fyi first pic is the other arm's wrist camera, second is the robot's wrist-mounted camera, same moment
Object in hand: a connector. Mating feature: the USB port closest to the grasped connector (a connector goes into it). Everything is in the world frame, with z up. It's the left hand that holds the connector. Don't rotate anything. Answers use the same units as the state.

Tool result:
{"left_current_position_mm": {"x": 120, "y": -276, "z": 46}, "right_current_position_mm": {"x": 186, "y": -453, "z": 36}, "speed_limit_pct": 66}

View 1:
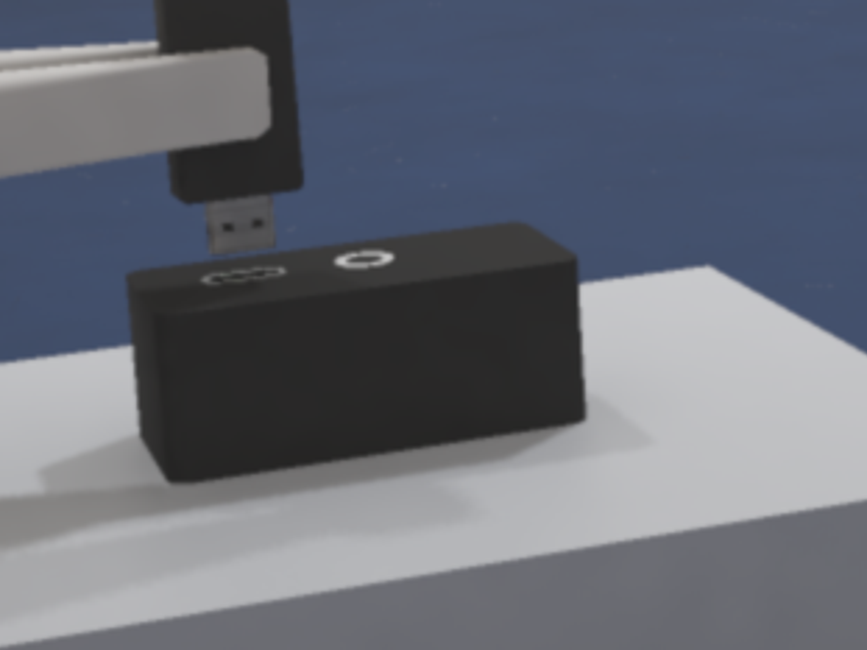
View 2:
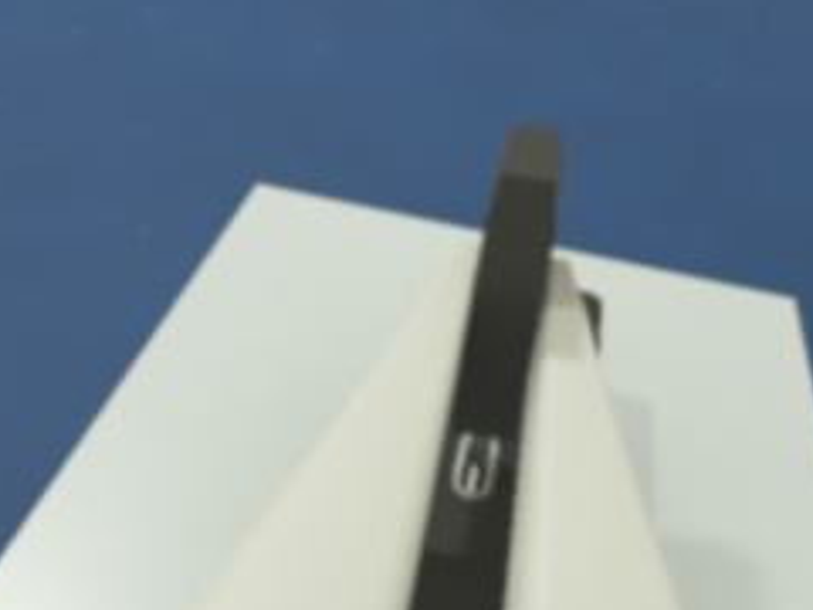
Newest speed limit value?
66%
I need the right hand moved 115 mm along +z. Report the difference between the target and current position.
{"x": 0, "y": 0, "z": 115}
